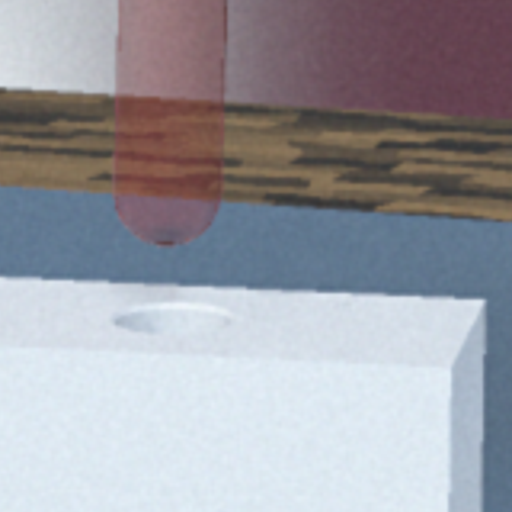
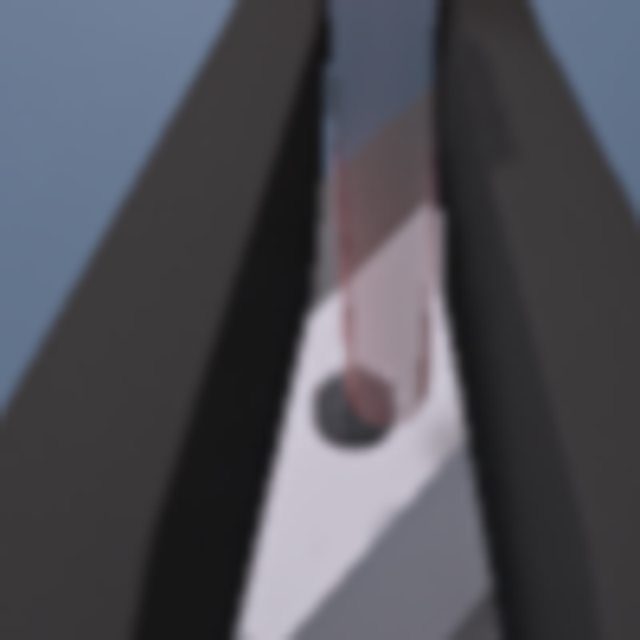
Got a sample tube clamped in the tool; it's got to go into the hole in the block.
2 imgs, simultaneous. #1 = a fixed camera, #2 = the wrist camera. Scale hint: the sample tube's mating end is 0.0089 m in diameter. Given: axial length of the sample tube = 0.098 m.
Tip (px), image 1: (166,244)
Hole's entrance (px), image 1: (173,318)
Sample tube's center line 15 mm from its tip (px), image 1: (171,64)
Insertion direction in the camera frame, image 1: [-0.02, 0.99, 0.12]
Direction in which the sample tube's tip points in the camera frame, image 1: [-0.04, 0.99, 0.13]
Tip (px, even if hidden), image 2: (388,398)
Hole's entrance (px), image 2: (355,408)
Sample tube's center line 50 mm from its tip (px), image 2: (385,151)
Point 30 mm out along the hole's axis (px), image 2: (356,275)
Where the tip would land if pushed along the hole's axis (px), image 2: (387,419)
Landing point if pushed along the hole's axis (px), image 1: (165,307)
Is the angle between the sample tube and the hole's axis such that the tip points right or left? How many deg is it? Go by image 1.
Left, 1 degree
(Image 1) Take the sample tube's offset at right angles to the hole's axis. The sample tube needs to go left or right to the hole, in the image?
Right
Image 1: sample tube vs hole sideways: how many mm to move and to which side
1 mm, right
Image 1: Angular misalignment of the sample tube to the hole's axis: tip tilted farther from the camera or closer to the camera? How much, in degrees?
Farther, 1 degree
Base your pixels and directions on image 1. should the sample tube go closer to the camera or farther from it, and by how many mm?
closer to the camera, 4 mm
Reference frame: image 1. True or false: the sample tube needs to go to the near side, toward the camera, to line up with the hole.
True
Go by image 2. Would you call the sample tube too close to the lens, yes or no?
Yes
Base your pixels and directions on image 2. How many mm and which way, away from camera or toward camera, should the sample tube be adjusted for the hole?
1 mm away from the camera.
